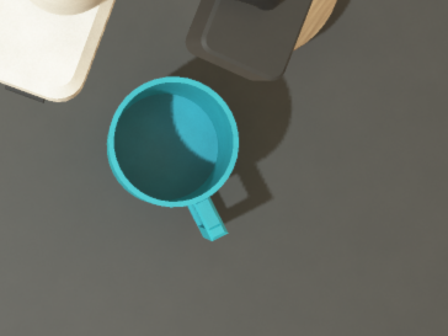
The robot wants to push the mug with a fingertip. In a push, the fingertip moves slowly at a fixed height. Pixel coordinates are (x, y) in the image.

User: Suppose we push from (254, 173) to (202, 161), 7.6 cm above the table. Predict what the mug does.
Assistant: It slides along with almost no turn.
